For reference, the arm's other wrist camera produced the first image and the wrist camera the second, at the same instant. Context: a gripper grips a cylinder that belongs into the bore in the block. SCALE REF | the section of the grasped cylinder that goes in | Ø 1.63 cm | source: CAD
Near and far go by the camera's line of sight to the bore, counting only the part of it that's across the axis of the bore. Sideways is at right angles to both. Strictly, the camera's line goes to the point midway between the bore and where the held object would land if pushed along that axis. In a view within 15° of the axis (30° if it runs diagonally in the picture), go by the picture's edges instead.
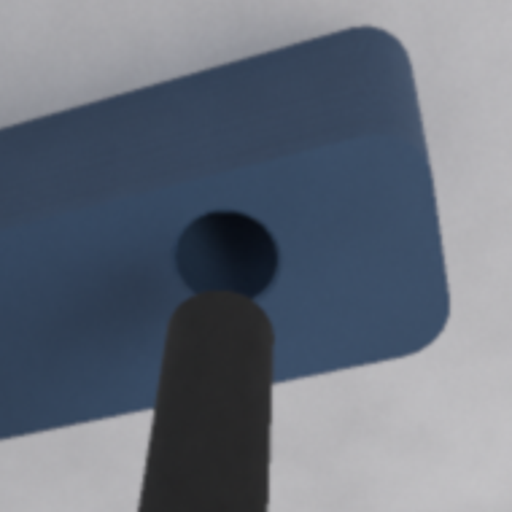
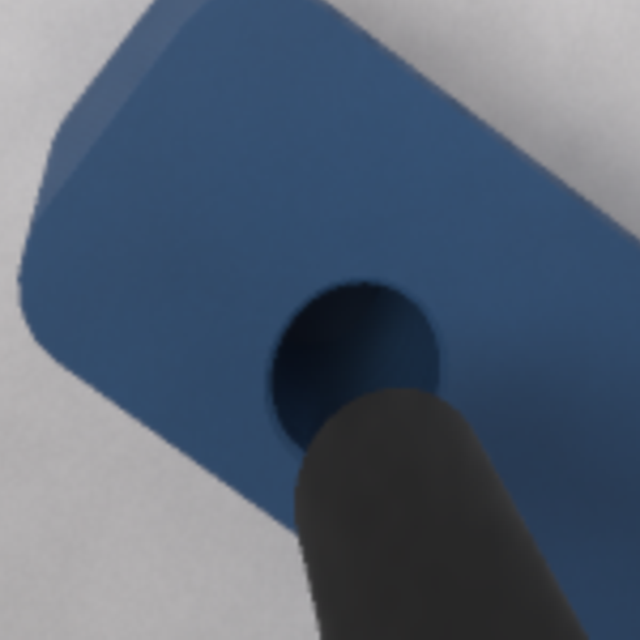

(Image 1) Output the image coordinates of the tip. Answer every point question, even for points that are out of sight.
(221, 330)

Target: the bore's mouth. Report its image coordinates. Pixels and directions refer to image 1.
(226, 261)

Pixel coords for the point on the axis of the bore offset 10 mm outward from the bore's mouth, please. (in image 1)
(223, 294)

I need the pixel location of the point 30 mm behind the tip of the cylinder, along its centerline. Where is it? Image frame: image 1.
(208, 460)

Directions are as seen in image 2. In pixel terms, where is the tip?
(387, 482)

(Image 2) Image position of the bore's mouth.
(357, 376)

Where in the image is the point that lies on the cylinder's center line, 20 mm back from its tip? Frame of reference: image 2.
(439, 618)

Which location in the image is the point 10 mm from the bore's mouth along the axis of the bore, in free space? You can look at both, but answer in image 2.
(375, 419)

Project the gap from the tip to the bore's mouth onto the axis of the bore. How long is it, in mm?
21.6 mm

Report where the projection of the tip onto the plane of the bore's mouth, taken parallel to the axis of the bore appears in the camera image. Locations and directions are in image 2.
(348, 379)

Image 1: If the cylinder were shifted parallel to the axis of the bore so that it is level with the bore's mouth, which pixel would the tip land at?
(228, 257)

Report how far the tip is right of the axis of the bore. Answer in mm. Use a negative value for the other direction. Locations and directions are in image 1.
0.3
